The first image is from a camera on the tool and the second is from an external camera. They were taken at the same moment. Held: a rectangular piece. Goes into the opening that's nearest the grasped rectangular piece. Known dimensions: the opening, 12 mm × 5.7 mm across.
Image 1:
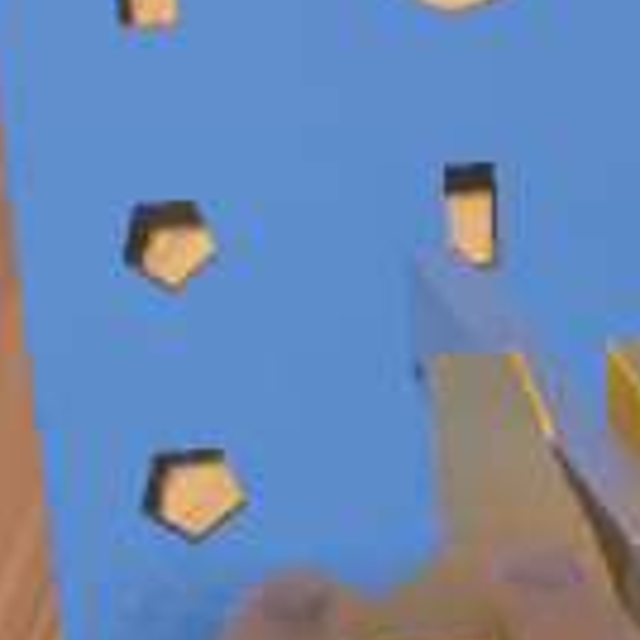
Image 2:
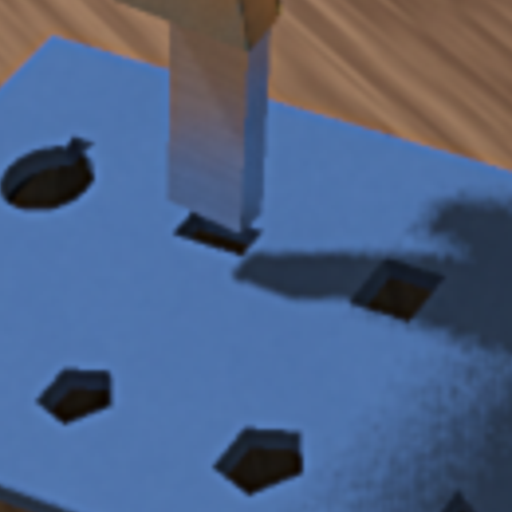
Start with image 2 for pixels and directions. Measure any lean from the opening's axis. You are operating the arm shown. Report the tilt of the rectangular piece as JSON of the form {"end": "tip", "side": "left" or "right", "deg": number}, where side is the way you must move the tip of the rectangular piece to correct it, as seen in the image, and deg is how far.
{"end": "tip", "side": "right", "deg": 13}
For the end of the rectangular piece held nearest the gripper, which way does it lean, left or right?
right
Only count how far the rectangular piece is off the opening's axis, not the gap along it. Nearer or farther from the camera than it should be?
nearer
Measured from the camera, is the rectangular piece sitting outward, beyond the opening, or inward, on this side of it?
Inward
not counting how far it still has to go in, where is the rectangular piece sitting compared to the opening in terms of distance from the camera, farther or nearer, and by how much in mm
nearer, 8.8 mm
